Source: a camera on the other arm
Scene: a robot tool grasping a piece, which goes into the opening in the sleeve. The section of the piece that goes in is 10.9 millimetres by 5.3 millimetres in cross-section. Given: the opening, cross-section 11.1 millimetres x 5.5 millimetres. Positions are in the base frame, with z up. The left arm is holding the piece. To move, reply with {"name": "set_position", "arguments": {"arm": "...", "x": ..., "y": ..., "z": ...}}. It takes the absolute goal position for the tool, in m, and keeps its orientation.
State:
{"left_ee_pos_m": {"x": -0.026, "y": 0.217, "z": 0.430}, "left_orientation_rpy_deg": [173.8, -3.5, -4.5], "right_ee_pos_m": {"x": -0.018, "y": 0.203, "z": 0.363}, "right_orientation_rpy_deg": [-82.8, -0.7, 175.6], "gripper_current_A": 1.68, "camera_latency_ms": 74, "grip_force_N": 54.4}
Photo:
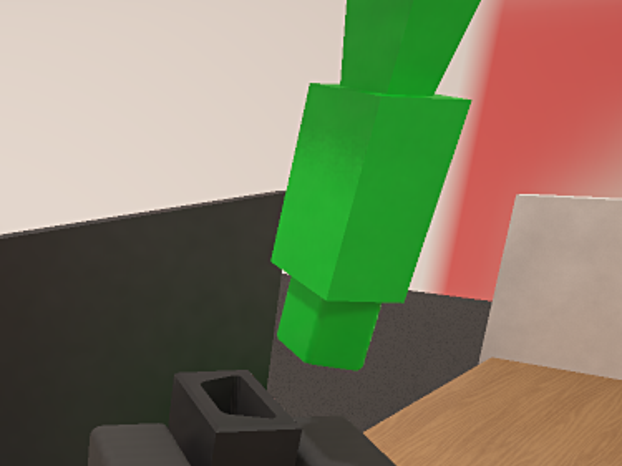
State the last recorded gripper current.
1.68 A
